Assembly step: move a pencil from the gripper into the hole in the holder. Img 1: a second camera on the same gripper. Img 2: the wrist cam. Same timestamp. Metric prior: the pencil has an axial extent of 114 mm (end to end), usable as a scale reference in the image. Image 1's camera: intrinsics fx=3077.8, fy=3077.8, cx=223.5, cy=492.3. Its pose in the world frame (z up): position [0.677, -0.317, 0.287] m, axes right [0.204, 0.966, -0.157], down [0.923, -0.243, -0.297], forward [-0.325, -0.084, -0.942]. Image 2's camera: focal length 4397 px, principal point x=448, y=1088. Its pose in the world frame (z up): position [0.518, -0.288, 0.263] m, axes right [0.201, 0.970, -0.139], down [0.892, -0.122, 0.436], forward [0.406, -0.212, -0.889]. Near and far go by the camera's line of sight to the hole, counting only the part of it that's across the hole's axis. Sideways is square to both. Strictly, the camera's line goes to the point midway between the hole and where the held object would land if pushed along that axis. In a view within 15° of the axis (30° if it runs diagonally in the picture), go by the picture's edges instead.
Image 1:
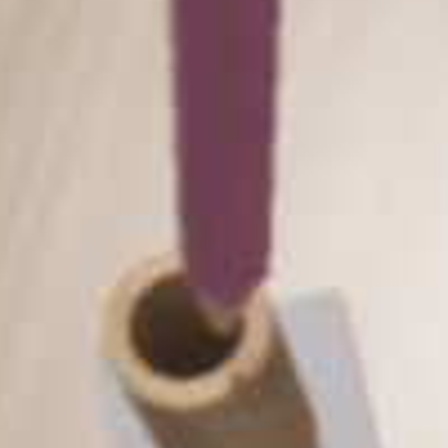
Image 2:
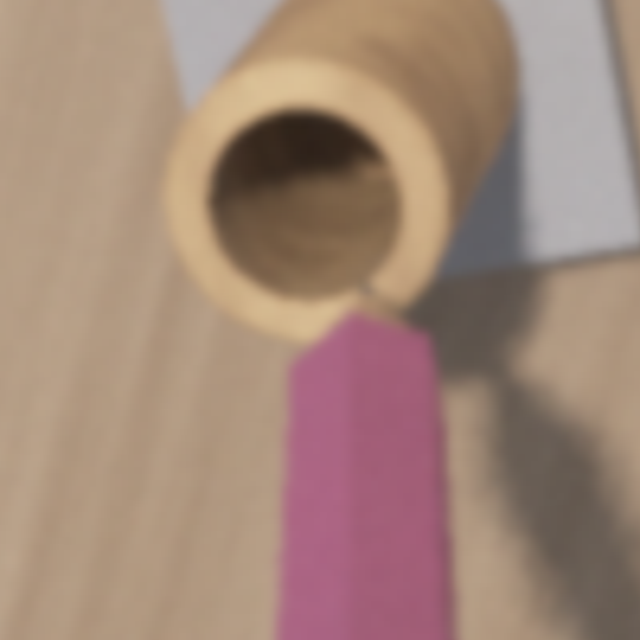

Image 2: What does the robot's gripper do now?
Tilt the pencil's back end 8° left and 5° farther from the camera, pivoting on its leading end. Move the pencil 5.4 mm left. Then slide it straight in.
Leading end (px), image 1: x=223, y=337
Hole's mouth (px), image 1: x=186, y=325
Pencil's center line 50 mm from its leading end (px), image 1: x=223, y=95
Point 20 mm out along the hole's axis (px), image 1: x=146, y=242
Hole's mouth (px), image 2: x=304, y=205
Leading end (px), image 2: x=367, y=292
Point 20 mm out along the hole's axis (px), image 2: x=238, y=306
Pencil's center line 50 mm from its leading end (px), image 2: x=368, y=605
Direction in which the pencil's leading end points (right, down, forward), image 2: [-0.02, -0.44, 0.90]
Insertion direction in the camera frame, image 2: [0.14, -0.44, 0.89]
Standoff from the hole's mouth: 5.0 mm
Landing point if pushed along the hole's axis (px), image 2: x=381, y=267
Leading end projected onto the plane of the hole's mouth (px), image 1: x=232, y=356
